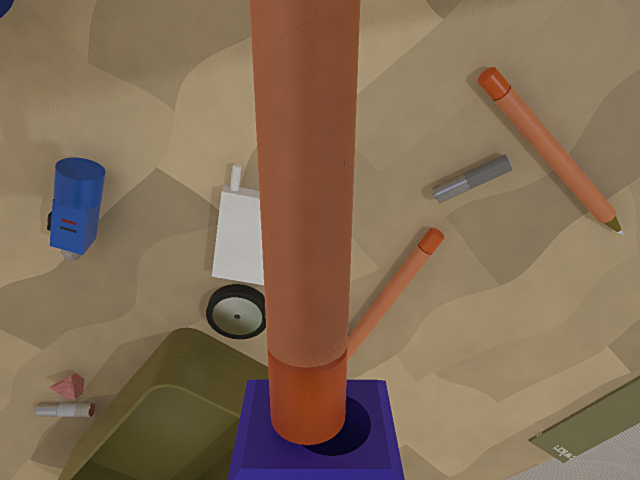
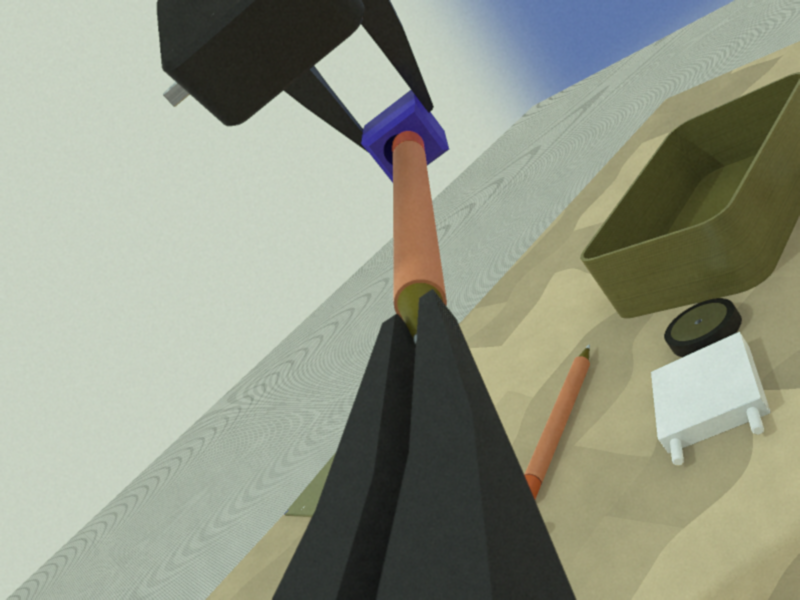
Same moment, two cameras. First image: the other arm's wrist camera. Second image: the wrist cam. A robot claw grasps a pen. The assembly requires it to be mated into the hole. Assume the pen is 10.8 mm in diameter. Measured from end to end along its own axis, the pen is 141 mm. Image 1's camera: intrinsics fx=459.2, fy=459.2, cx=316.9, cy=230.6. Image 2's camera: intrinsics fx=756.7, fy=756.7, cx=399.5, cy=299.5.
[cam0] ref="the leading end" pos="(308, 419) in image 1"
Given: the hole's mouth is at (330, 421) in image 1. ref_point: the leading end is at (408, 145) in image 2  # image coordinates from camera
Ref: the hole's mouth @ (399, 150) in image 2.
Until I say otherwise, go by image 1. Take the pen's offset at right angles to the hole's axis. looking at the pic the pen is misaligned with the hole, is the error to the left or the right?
to the left

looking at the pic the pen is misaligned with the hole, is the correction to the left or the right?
to the right

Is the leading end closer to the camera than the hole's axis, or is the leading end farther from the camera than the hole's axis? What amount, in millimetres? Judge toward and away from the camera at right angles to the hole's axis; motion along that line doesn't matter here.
0.3 mm farther
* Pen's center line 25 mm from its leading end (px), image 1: (307, 268)
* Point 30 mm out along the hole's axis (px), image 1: (334, 233)
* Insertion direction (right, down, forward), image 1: [0.00, 0.91, 0.41]
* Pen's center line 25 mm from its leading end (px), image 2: (409, 166)
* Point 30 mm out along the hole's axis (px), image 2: (400, 176)
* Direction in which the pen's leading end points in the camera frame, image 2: [-0.01, -0.44, 0.90]
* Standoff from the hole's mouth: 0.1 mm
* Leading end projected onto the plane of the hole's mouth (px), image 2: (408, 145)
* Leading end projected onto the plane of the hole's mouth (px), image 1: (308, 420)
